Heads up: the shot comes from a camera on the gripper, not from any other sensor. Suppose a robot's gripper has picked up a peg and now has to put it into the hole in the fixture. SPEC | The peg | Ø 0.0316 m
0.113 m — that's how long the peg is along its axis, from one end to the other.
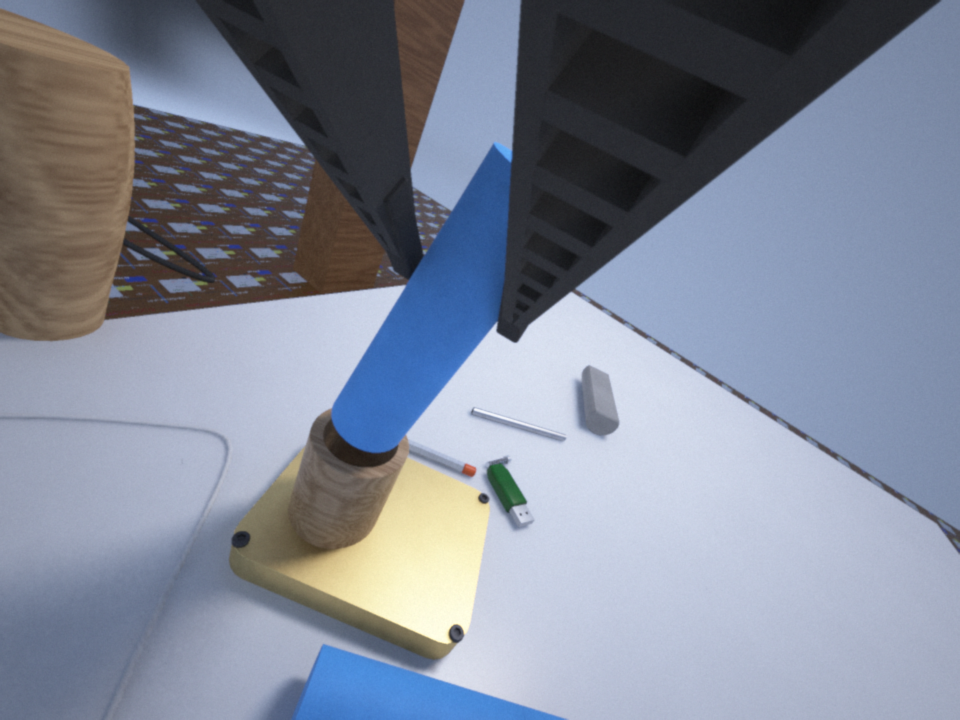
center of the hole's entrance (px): (362, 437)
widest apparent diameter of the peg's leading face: 76 px
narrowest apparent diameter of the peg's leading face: 56 px
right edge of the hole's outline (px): (397, 449)
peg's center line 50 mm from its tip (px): (428, 336)
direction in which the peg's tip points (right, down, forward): [-0.56, 0.67, 0.50]
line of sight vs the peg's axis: 44°
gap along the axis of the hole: 10.8 mm
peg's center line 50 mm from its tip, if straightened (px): (407, 320)
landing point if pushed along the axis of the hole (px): (362, 437)
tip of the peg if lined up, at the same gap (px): (369, 419)
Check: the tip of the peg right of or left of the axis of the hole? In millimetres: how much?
0.0 mm
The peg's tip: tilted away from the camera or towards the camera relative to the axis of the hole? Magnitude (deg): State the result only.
away, 5°
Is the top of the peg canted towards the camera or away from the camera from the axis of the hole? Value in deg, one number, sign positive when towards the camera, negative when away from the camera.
5
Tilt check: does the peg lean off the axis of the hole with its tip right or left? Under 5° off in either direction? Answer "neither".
left
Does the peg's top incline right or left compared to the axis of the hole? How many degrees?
right, 10°
